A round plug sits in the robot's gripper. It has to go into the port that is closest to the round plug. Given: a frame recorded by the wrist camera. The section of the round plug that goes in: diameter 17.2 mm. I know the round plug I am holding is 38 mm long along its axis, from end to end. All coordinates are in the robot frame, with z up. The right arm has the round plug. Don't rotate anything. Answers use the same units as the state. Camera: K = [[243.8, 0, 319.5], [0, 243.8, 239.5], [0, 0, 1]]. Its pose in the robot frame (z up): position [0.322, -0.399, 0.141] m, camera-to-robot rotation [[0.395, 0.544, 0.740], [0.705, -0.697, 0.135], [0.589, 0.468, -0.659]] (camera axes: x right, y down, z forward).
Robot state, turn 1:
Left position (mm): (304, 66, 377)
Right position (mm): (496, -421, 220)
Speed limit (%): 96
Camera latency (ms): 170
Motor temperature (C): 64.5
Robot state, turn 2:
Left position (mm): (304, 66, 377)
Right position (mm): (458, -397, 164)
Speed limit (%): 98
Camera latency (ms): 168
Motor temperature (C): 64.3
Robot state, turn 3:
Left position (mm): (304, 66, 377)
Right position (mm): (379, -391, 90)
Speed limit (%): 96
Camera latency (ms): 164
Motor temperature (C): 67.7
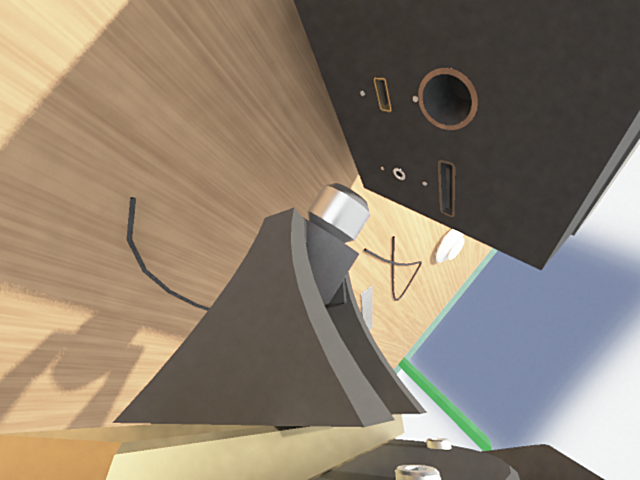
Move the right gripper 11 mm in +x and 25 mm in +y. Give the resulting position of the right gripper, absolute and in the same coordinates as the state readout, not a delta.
(390, -366, 90)
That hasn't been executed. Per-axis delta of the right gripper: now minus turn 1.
(-117, 30, -130)
